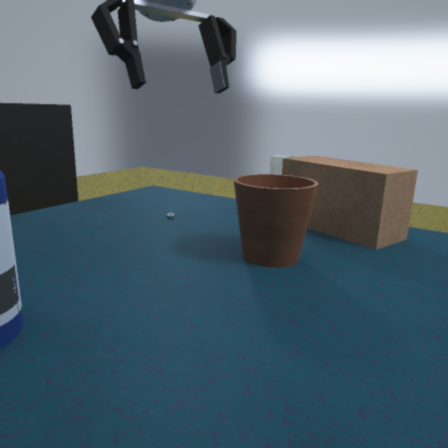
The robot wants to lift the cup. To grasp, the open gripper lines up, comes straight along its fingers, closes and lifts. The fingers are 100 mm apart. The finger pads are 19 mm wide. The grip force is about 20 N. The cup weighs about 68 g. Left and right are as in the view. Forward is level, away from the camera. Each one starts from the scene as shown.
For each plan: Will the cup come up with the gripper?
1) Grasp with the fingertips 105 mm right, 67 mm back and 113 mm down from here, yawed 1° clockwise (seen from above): Yes.
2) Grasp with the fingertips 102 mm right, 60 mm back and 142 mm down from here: Yes.
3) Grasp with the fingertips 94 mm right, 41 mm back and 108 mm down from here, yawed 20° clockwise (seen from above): Yes.
